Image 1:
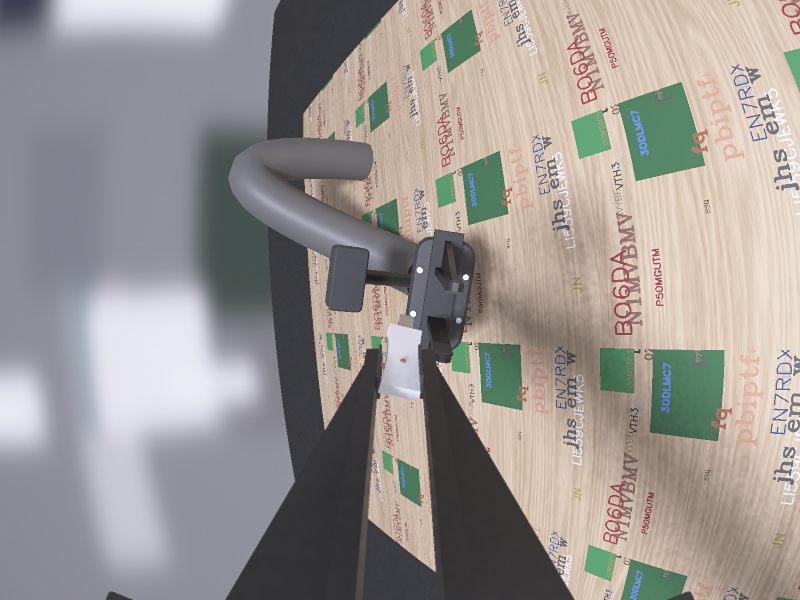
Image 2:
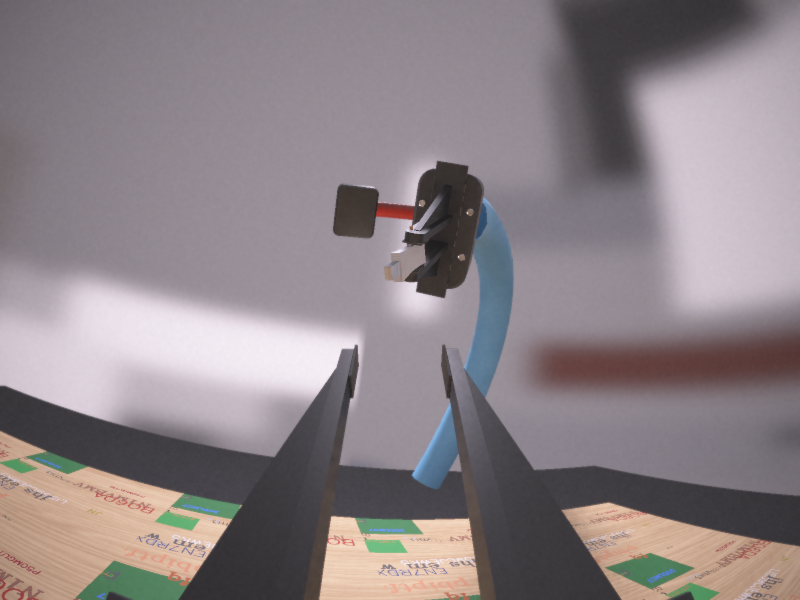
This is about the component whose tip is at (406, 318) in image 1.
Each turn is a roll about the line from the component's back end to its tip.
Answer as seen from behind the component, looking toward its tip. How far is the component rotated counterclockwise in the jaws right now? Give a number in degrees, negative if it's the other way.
-14
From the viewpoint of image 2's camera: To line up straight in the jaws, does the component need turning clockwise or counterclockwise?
Clockwise
